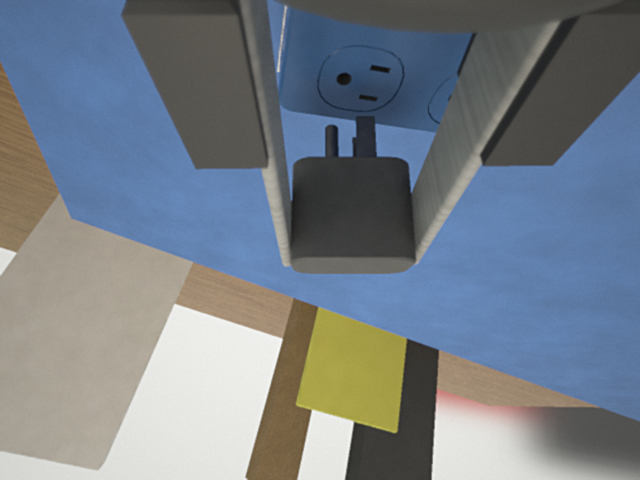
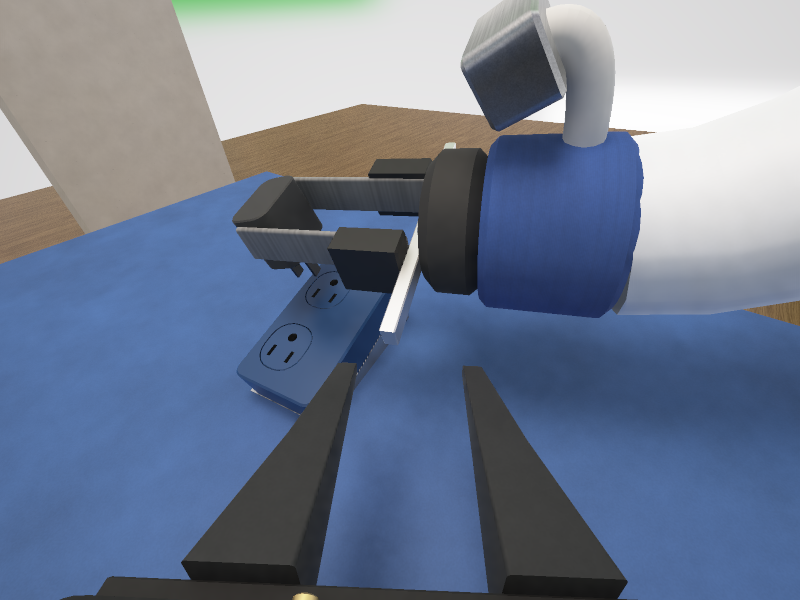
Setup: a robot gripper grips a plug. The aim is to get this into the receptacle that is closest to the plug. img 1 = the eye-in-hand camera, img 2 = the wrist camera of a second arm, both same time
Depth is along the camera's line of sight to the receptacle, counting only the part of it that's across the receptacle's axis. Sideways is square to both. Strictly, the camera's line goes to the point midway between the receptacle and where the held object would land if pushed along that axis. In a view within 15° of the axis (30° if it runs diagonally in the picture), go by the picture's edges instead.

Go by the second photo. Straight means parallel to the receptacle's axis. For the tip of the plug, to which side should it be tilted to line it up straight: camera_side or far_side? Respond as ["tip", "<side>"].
["tip", "far_side"]

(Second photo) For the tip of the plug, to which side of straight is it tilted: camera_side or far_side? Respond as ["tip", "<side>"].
["tip", "camera_side"]

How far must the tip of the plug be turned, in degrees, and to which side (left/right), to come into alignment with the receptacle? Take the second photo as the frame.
7 degrees, left

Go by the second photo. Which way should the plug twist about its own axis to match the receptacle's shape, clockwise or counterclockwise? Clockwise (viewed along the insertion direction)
Clockwise

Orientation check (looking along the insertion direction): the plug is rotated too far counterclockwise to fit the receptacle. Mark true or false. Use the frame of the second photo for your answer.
True

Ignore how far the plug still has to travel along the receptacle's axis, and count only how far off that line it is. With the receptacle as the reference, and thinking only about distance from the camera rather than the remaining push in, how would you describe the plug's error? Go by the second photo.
Further from the camera than the target

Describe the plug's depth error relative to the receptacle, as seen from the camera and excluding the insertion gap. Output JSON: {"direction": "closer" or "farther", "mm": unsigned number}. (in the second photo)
{"direction": "farther", "mm": 8}
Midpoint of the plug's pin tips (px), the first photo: [348, 127]
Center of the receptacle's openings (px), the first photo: [360, 81]
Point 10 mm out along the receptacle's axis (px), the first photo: [362, 102]
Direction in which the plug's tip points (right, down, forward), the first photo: [0.00, -0.96, 0.29]
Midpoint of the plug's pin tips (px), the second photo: [313, 267]
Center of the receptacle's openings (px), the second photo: [328, 289]
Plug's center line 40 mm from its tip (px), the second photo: [274, 213]
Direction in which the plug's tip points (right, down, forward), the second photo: [0.33, 0.65, 0.69]
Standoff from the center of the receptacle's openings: 14 mm
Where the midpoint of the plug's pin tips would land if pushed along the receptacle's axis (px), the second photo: [321, 283]
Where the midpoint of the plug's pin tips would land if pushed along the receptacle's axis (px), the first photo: [346, 98]
